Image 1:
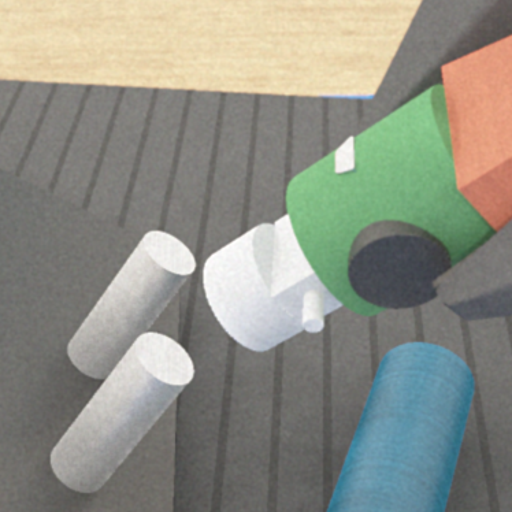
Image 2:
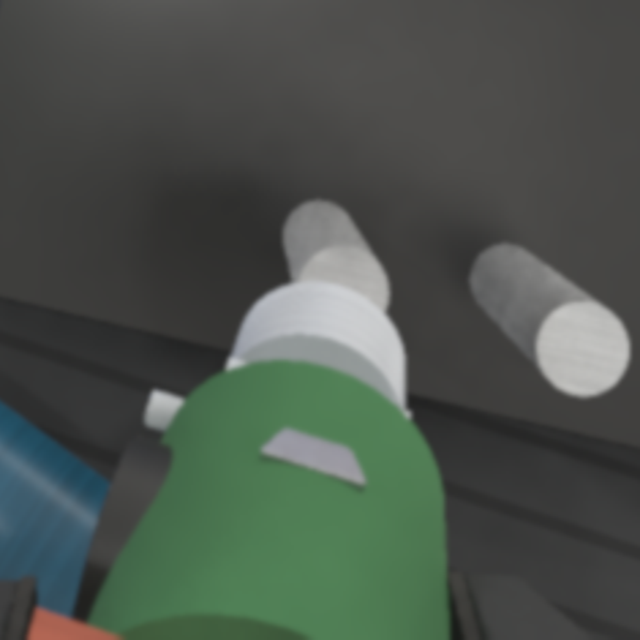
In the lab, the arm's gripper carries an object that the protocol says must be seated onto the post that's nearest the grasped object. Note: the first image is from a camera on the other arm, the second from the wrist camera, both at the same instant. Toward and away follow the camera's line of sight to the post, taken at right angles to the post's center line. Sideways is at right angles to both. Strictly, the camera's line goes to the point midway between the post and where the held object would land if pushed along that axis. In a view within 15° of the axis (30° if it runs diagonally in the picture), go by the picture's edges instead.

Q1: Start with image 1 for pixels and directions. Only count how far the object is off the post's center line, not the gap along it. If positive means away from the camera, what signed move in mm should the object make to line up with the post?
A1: +3.5 mm

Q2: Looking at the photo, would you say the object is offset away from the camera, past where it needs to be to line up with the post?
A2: No

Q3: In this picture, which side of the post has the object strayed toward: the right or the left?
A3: It has strayed toward the right.

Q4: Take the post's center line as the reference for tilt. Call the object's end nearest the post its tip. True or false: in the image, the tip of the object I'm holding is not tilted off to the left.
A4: False

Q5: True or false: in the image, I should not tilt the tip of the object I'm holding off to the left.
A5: True
